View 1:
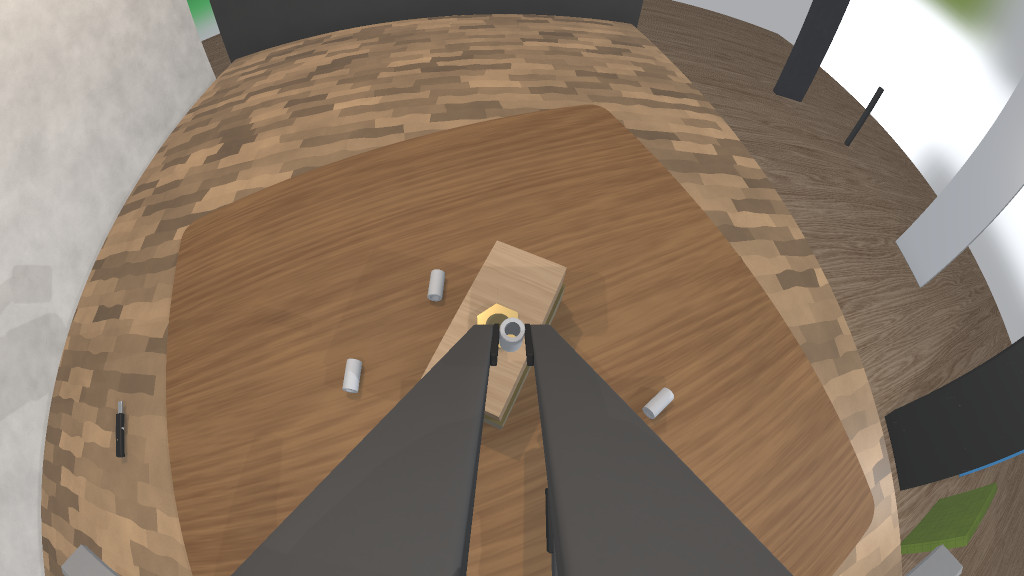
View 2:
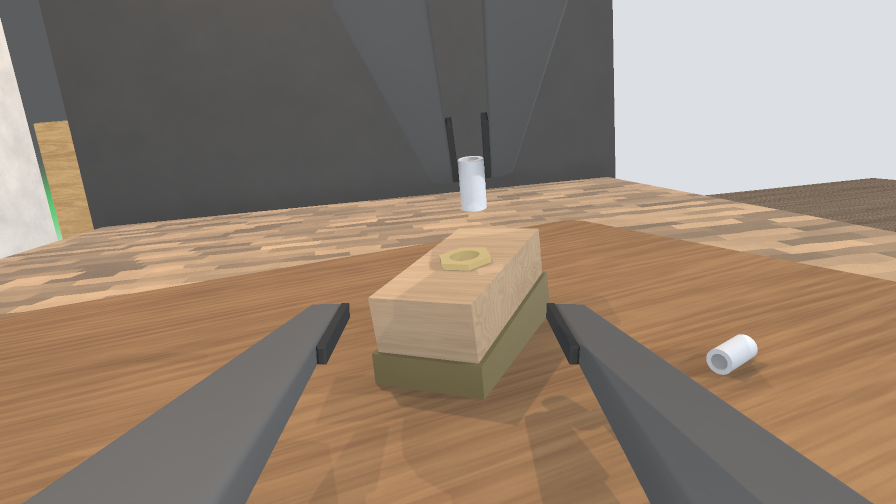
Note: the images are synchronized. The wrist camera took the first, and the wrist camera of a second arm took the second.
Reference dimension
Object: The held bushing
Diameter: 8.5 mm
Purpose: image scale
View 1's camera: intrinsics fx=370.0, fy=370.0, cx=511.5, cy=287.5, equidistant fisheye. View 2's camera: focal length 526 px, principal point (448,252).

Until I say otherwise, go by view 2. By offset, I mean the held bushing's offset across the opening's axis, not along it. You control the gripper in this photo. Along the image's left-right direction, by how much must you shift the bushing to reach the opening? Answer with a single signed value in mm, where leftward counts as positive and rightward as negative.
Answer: +5 mm

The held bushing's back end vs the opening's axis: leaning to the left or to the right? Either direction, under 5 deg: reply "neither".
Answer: neither

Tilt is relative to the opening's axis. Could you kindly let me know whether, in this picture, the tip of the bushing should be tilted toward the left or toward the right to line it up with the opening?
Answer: The tip should be tilted toward the right.

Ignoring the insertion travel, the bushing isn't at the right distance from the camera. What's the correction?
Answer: Move it farther from the camera.

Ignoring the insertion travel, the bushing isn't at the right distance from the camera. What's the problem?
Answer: It's too close to the camera.

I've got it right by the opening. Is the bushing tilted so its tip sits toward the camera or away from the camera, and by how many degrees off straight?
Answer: Tip away from the camera, 4°
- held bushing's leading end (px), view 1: (510,341)
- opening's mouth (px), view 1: (498,325)
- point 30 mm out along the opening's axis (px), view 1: (495,296)
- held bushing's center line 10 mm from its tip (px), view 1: (511,334)
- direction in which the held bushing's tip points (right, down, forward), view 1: [-0.04, 0.37, 0.93]
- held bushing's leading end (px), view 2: (474,207)
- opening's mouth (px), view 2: (464,255)
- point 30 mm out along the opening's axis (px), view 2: (454,176)
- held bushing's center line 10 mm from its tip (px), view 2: (472,178)
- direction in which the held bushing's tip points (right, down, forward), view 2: [0.09, 0.92, 0.38]
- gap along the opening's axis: 21 mm
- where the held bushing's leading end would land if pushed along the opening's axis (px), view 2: (481,266)
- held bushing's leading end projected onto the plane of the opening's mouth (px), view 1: (510,356)
